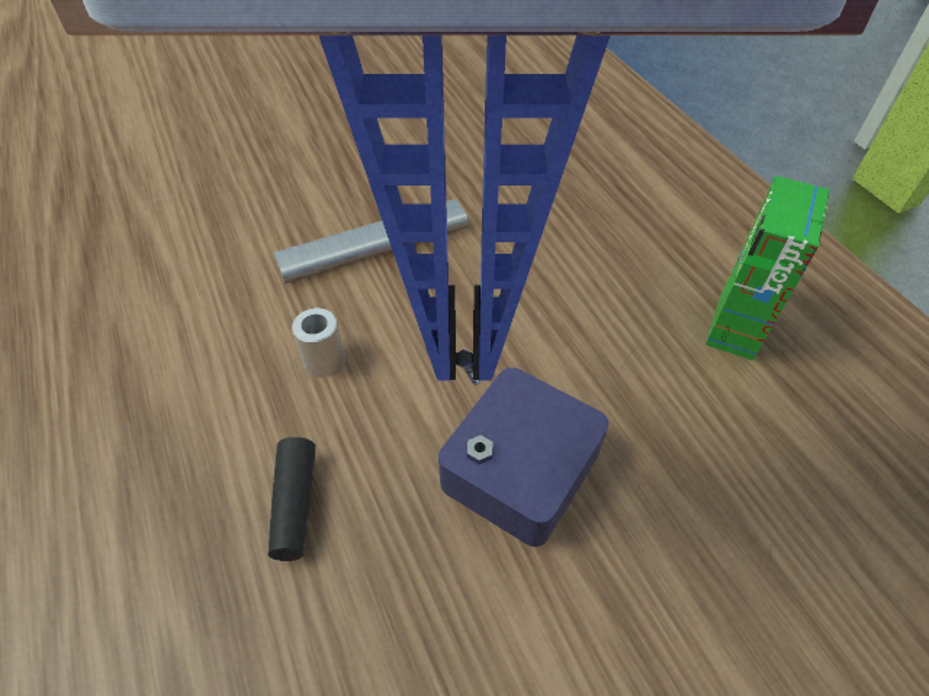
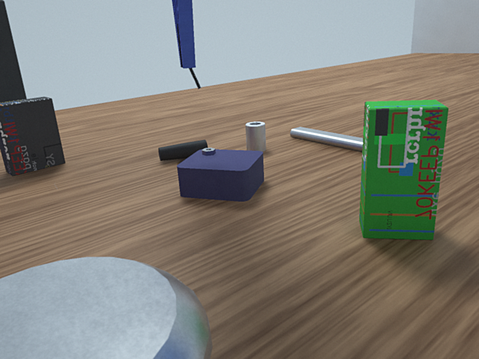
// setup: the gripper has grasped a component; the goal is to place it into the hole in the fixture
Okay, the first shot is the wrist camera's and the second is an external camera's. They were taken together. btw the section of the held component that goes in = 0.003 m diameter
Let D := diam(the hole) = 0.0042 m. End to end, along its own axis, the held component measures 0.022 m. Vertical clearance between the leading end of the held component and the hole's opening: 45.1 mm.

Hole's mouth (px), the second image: (208, 149)

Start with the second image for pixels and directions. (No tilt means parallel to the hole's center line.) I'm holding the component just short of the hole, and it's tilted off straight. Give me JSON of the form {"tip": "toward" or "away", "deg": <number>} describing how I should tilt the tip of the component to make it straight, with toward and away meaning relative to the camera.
{"tip": "away", "deg": 7}

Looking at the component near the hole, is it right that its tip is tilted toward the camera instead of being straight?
Yes
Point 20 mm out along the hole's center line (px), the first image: (481, 417)

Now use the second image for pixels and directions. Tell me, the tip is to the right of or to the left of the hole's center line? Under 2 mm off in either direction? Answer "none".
Left

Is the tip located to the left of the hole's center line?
Yes

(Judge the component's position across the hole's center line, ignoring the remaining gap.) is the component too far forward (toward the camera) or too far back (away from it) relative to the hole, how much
too far back, 1.5 mm

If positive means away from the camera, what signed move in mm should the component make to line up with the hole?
-1.5 mm
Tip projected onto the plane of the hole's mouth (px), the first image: (474, 453)
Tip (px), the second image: (199, 88)
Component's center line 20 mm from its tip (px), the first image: (465, 360)
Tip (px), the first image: (476, 380)
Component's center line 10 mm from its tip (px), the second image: (193, 75)
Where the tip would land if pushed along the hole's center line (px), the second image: (205, 149)
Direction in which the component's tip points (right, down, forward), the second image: [0.41, 0.88, 0.23]

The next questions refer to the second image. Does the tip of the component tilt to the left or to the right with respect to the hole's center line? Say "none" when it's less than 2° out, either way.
Right

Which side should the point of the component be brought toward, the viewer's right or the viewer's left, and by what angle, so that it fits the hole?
The viewer's left, 20°
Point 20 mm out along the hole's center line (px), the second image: (206, 123)
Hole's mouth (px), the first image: (479, 447)

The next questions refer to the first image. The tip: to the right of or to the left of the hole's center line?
Left

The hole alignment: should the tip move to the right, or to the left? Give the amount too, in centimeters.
Right, 0.18 cm
